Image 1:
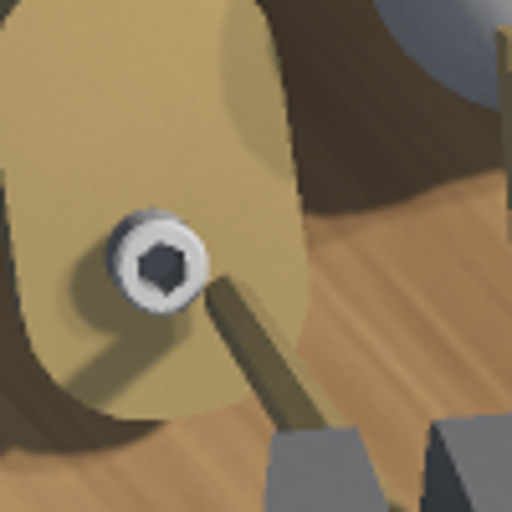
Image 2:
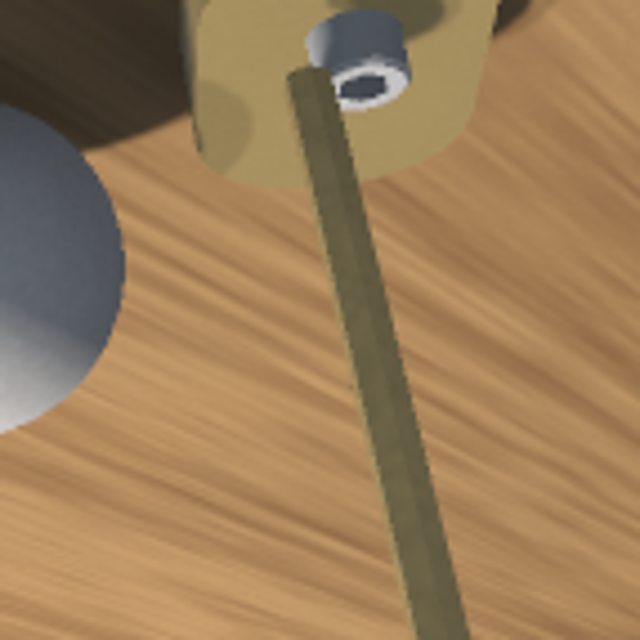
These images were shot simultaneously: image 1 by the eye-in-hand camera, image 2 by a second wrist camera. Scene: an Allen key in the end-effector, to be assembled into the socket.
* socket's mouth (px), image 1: (162, 269)
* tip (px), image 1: (226, 297)
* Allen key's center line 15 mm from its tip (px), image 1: (265, 356)
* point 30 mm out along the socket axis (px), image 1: (260, 389)
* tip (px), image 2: (306, 77)
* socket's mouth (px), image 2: (364, 87)
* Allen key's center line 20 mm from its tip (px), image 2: (372, 355)
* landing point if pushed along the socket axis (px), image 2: (305, 74)
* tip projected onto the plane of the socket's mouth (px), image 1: (226, 296)

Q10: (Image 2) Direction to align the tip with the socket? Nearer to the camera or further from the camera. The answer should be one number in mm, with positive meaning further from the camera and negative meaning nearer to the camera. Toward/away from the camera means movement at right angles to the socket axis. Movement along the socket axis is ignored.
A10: 3.1

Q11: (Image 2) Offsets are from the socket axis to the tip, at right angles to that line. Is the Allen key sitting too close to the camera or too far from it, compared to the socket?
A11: Too close

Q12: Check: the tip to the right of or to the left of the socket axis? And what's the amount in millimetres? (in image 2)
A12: 3.6 mm left

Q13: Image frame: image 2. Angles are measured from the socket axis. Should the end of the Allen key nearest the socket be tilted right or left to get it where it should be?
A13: right

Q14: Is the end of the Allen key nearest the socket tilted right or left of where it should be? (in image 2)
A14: left
